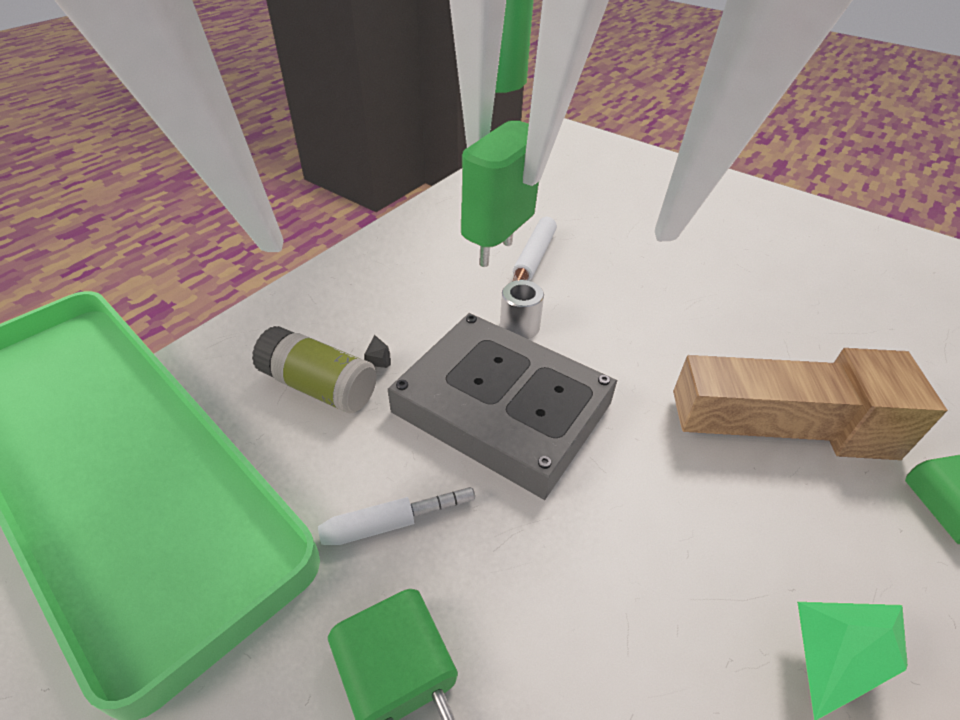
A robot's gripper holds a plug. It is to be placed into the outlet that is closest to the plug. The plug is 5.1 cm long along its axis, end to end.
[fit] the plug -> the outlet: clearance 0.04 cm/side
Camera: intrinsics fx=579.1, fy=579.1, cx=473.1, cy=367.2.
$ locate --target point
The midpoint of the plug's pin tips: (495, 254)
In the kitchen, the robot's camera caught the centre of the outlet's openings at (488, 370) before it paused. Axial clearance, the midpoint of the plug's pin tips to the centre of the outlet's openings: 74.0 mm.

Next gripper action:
Shift the plug 1 mm left and 1 mm farther from the camera. Then guide it straight in.
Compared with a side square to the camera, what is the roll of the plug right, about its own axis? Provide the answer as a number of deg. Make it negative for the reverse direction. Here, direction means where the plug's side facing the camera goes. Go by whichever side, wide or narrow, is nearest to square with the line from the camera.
-30
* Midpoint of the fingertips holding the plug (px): (503, 173)
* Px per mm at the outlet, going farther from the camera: 1.4
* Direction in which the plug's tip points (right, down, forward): [-0.04, 0.68, 0.73]
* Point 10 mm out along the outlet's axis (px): (489, 357)
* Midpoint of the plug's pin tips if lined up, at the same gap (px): (494, 252)
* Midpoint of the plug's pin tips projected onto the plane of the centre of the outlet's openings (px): (490, 372)
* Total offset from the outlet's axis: 2 mm
